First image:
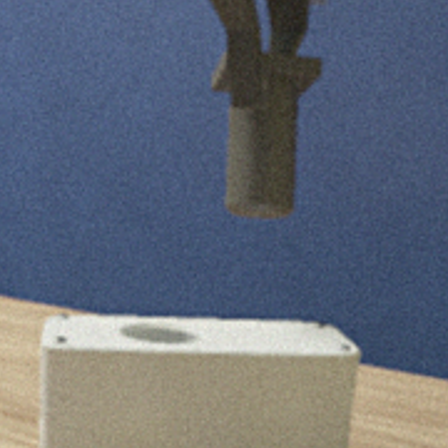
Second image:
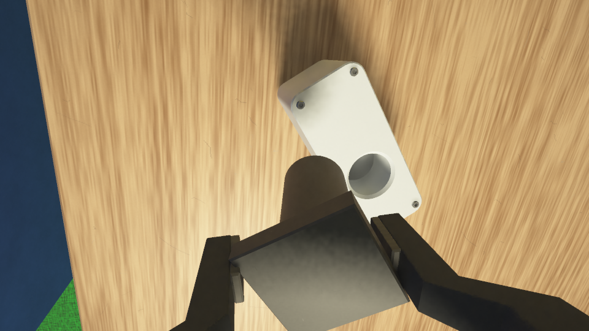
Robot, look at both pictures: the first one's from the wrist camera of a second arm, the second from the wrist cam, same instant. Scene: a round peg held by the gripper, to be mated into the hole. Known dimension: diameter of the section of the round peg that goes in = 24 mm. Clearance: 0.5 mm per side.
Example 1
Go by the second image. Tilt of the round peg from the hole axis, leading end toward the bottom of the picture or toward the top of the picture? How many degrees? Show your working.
Leading end at [314, 180]
50 mm back along its center line: [321, 272]
If it were straight, that would be at [363, 256]
The difference has a component of 14.6 px toward the bottom of the picture
At about 3.27 px/mm, that's 14.6 / 3.27 = 4.5 mm
Its rear end leans asin(4.5 / 50) = 5° that way, so its leading end points toward the top of the picture
=> 5 degrees up
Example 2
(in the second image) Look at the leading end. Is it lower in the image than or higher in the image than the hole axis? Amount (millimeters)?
15.0 mm higher
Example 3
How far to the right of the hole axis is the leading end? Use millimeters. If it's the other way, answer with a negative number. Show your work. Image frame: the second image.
Leading end at [314, 180], hole at [371, 175]
Gap along the axis ≈ 35.6 mm
Pushed straight in, it lands at [297, 154]
Its miss has a component of 75.7 px to the left
Scale that way ≈ 1.82 px/mm
Offset = 75.7 / 1.82 = 41.6 mm
=> -41.6
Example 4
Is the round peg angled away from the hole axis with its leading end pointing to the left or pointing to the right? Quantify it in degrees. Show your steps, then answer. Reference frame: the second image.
Leading end at [314, 180]
50 mm back along its center line: [321, 272]
If it were straight, that would be at [363, 256]
The difference has a component of 40.0 px to the left
At about 3.8 px/mm, that's 40.0 / 3.8 = 10.5 mm
Its rear end leans asin(10.5 / 50) = 12° that way, so its leading end points to the right
=> 12 degrees right
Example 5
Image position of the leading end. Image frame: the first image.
[259, 214]
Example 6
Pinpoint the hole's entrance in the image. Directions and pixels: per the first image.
[163, 332]
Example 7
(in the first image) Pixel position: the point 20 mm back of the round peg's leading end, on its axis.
[262, 157]
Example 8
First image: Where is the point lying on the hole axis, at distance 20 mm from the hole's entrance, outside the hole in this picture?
[166, 270]
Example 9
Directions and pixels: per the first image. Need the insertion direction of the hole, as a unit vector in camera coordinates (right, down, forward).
[-0.04, 0.98, 0.21]
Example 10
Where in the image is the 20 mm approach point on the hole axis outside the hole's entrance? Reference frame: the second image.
[388, 190]
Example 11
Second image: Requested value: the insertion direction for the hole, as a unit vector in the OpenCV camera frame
[-0.18, -0.34, 0.92]
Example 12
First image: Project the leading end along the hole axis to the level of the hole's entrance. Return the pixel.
[252, 315]
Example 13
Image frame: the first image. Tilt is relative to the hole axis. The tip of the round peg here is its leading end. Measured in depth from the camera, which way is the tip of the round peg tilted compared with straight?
Toward the camera
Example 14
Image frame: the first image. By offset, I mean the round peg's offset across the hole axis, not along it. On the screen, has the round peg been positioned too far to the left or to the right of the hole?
It has been positioned too far to the right.
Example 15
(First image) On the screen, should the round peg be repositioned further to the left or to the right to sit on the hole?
It should be repositioned further to the left.
